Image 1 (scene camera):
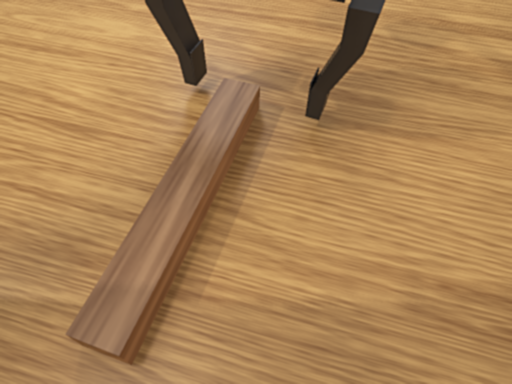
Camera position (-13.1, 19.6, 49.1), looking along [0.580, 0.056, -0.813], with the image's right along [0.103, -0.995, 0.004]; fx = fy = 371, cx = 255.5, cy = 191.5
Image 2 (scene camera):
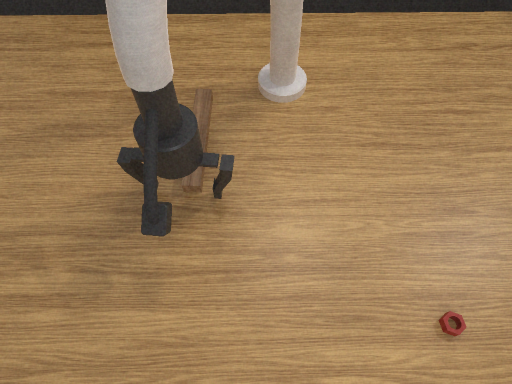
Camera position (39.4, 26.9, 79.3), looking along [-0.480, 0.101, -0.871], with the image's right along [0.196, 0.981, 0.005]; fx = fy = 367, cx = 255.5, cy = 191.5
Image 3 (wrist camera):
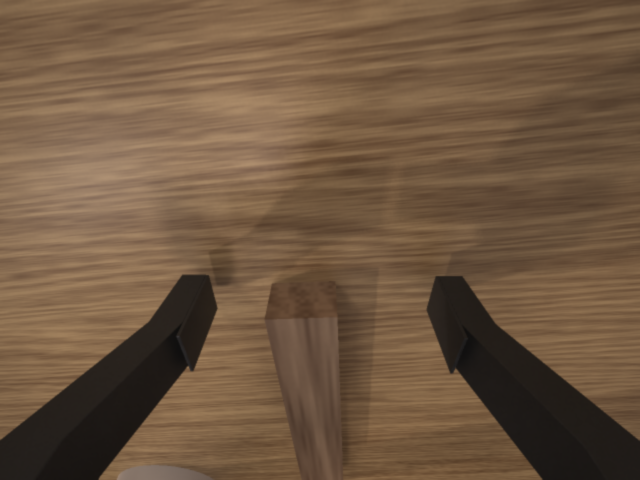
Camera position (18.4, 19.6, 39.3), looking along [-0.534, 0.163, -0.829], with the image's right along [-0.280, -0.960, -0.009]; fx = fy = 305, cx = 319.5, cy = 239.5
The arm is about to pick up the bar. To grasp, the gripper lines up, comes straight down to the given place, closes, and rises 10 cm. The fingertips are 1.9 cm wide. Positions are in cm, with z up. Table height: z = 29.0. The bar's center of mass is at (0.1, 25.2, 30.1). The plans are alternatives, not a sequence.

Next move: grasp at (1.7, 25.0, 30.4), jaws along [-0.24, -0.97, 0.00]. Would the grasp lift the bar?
Yes.

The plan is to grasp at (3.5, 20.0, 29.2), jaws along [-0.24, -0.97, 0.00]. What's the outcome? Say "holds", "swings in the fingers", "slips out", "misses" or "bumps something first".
bumps something first

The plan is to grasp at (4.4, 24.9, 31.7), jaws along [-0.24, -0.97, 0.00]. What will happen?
The fingers miss it, and close on air.
